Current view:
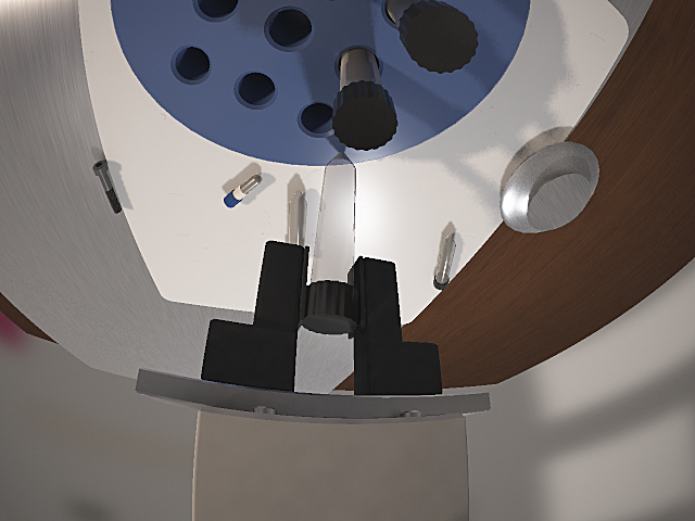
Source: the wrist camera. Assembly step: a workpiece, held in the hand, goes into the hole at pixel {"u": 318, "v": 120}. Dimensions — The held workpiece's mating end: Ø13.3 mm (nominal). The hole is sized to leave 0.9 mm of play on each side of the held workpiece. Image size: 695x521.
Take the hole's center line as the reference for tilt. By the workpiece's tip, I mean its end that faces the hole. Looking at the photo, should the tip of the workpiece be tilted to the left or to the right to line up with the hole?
To the left.
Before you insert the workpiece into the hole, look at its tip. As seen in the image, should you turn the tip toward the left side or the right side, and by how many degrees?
The left side, 2 degrees
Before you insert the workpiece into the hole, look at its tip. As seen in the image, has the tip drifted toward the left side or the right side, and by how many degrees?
The right side, 2 degrees
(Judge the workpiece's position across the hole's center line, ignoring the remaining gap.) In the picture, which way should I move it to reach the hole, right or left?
left
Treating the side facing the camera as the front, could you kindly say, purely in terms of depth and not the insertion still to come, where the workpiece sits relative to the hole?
Behind it
